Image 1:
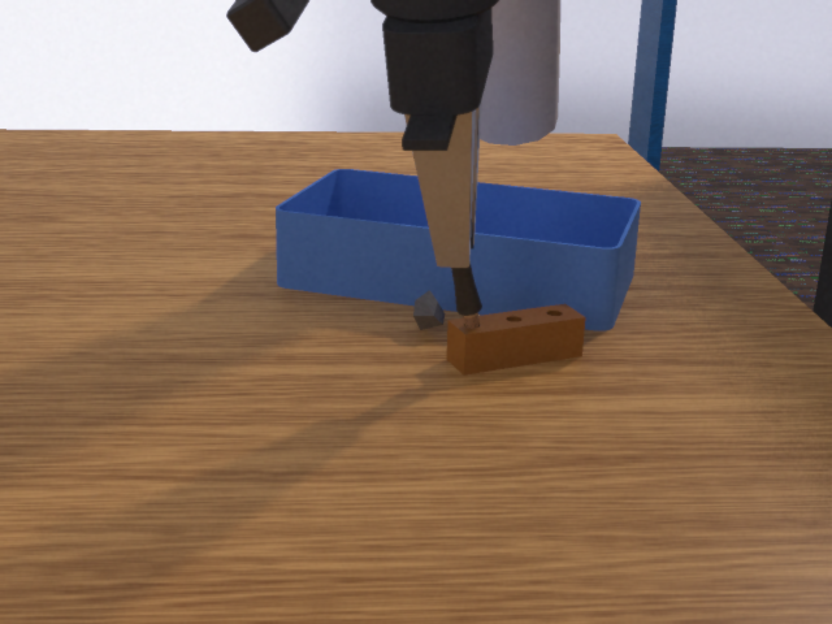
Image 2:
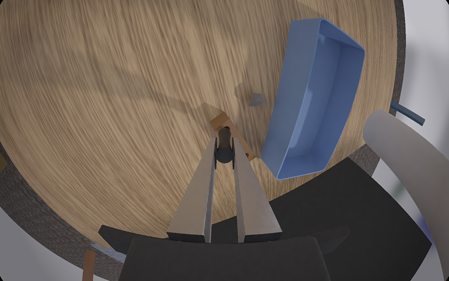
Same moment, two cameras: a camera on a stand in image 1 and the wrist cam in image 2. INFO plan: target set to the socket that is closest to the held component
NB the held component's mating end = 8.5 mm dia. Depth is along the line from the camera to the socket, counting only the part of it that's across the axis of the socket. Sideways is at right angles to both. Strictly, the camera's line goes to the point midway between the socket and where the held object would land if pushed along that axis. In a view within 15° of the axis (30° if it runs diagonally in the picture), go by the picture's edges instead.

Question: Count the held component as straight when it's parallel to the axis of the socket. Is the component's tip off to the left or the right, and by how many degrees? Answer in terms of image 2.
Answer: The right, 9°
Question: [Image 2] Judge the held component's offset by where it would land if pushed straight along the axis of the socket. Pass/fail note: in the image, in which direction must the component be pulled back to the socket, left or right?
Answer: Right
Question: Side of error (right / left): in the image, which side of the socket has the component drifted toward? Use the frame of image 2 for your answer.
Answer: Left
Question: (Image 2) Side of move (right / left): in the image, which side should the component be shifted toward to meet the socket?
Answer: Right
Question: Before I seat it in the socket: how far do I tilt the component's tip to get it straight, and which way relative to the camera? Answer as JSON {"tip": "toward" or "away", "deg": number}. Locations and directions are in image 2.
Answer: {"tip": "toward", "deg": 17}
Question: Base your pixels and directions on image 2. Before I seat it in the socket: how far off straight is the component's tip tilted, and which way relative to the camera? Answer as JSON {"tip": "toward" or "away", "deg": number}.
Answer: {"tip": "away", "deg": 17}
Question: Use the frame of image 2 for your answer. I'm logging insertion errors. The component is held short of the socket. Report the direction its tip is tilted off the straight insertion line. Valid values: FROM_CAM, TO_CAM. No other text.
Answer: FROM_CAM
